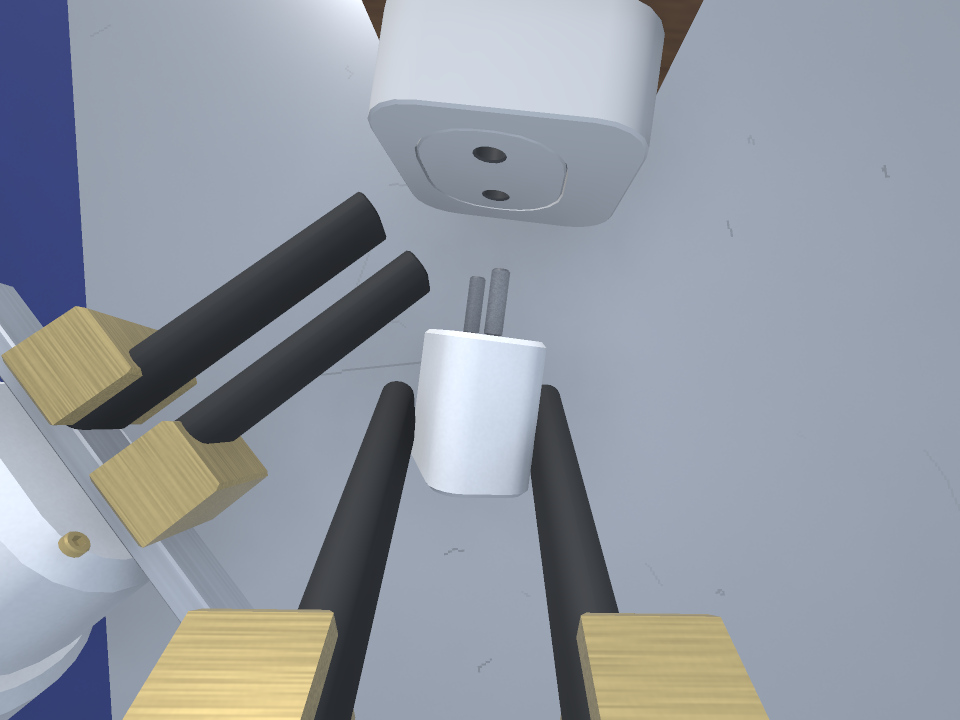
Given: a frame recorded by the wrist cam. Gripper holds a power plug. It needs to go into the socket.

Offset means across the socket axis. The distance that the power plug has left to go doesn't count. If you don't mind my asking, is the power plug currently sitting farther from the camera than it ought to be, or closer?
farther

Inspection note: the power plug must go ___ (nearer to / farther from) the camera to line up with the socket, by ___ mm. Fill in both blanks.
Nearer to, 24.1 mm

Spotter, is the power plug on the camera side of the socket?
No

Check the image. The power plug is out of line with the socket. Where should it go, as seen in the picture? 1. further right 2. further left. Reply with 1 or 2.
2

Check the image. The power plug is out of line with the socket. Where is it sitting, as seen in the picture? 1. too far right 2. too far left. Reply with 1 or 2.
1

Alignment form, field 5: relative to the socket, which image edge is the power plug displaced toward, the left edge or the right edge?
Right edge

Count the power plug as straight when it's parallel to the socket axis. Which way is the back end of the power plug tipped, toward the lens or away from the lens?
Away from the lens
